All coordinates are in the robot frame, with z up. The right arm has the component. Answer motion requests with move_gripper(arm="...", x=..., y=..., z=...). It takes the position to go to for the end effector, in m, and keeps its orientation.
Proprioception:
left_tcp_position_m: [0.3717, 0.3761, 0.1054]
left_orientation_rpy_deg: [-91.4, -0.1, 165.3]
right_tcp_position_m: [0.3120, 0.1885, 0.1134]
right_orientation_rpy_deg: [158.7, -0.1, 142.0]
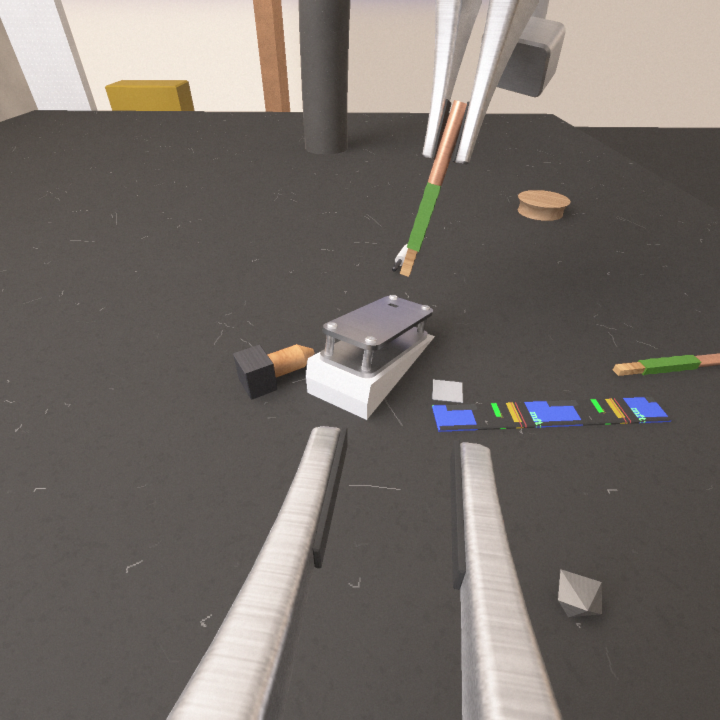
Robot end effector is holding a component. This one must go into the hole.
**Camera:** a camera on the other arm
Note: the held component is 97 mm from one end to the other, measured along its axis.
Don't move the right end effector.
move_gripper(arm="right", x=0.3120, y=0.1885, z=0.1134)
